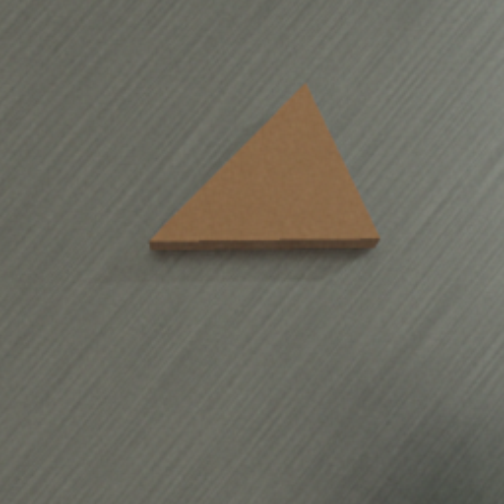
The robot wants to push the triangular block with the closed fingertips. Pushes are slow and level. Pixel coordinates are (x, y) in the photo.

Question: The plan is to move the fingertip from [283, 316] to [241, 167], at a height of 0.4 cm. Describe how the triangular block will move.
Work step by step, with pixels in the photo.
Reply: In the photo, it goes mostly up.
The center of mass is at [277, 192].
The push's line passes left of the center of mass.
Pushing up, left of the center of mass, turns it clockwise.
Answer: It slides, and turns clockwise by about 30° (seen from above).
